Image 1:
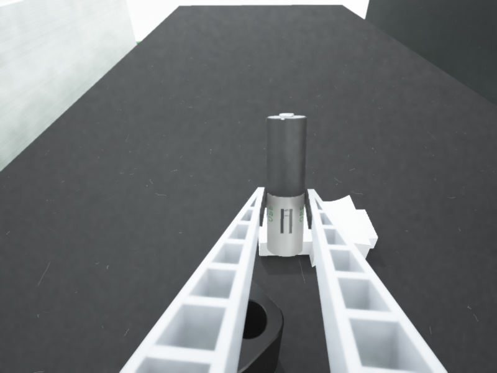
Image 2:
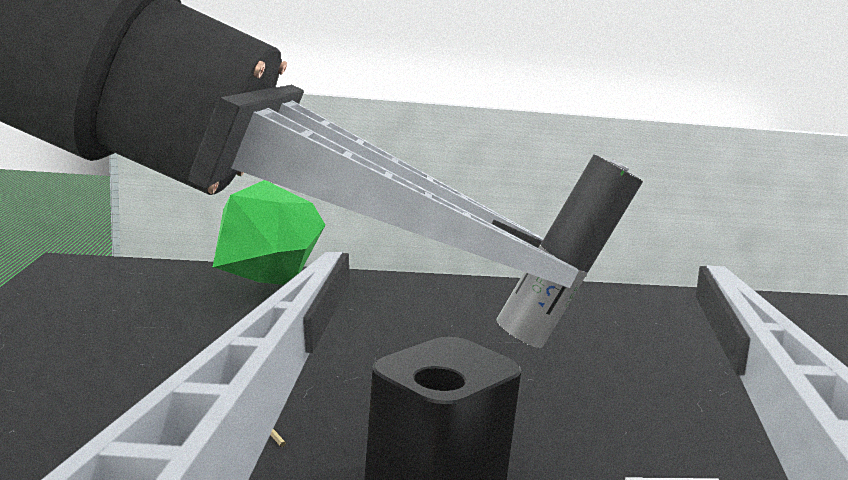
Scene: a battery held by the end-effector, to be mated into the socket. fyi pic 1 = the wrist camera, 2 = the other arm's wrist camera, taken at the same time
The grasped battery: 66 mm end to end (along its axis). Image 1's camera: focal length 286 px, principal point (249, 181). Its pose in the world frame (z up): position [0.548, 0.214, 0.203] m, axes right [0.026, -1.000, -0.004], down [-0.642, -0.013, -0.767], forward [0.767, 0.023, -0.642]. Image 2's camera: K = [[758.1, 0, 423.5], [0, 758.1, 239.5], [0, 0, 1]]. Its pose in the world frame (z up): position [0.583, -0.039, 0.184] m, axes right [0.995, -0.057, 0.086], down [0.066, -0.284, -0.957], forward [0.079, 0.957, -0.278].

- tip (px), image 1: (284, 247)
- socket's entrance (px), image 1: (248, 318)
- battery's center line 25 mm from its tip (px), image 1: (285, 201)
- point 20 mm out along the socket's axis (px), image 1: (248, 298)
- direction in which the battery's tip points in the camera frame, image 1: [0.02, 0.96, 0.28]
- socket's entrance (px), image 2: (439, 378)
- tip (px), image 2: (519, 333)
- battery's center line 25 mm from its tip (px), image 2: (556, 271)
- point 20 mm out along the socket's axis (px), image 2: (444, 328)
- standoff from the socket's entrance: 27.4 mm
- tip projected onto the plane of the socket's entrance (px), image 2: (509, 405)
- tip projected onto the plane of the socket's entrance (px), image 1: (281, 277)
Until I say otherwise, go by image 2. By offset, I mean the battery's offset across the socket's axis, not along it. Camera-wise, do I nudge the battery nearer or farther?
farther
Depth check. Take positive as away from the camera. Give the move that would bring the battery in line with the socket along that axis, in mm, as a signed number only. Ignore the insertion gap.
+13.7
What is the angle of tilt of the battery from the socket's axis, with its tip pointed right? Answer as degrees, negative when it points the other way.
-23
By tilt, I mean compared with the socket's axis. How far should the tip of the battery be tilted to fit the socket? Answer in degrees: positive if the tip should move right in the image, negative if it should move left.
+23°
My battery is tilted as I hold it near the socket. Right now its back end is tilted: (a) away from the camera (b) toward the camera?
a
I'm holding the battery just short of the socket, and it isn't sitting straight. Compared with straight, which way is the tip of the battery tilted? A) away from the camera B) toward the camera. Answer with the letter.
B
